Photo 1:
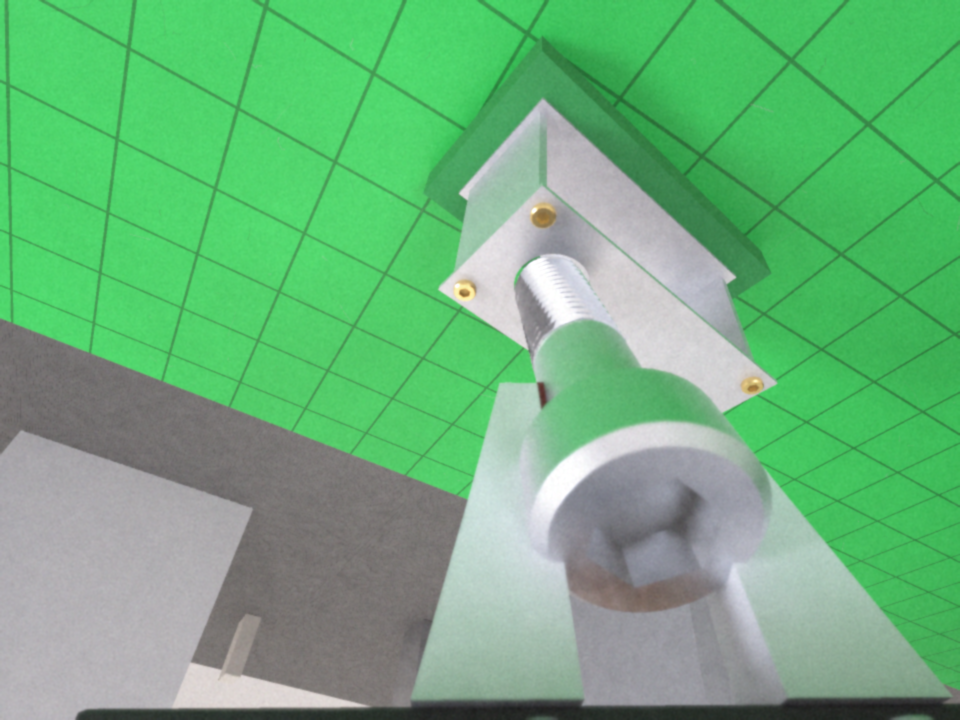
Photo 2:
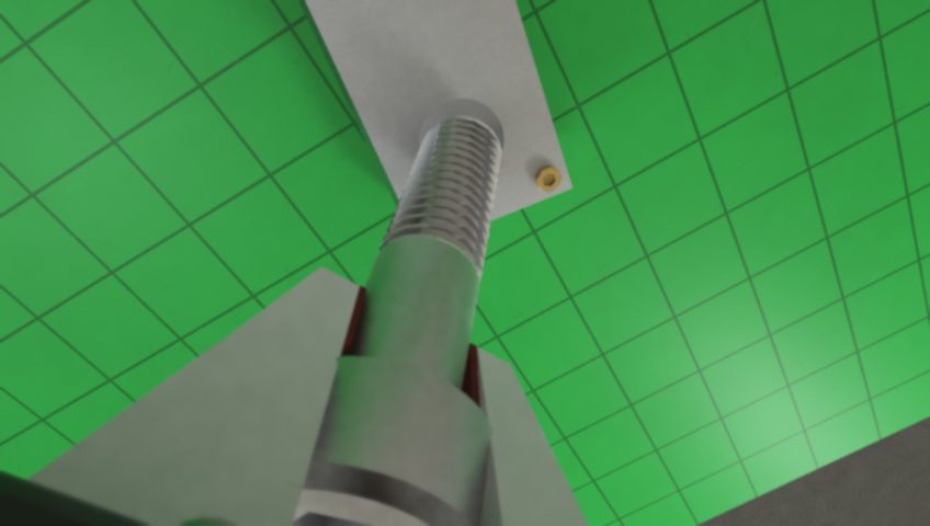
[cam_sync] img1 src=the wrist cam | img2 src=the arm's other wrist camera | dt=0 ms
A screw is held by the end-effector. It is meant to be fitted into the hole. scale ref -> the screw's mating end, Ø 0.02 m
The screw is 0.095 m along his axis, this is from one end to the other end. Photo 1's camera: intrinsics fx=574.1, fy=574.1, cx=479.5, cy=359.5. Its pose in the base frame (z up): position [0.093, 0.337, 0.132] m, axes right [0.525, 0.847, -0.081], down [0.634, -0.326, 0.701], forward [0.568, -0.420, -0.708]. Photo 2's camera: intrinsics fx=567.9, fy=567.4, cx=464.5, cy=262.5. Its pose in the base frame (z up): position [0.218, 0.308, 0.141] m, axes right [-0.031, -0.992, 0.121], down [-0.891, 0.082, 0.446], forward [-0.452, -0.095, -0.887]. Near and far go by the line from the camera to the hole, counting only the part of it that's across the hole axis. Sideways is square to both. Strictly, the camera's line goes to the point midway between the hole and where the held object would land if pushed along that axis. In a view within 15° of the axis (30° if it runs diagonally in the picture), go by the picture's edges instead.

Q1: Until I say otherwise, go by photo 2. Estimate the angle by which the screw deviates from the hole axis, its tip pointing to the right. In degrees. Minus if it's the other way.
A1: 19
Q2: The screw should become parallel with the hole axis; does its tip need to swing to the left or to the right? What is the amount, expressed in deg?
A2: left, 19°
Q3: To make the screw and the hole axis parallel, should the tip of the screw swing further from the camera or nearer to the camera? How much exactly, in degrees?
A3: further, 7°
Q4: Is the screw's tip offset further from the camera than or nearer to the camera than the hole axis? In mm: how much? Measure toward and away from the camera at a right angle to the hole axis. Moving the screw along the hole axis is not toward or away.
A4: further, 1 mm
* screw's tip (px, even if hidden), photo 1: (549, 289)
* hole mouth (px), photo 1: (551, 285)
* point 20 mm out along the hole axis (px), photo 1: (552, 333)
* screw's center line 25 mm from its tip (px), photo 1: (564, 323)
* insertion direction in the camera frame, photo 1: [0.08, -0.70, 0.71]
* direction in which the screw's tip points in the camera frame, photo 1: [-0.03, -0.43, 0.90]
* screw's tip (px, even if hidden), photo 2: (462, 151)
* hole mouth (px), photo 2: (461, 142)
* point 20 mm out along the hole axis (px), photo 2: (472, 165)
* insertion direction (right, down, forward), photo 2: [-0.12, -0.45, 0.89]
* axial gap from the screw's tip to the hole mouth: 3 mm
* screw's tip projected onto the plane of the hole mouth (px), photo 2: (461, 147)
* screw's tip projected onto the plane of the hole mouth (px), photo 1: (549, 282)
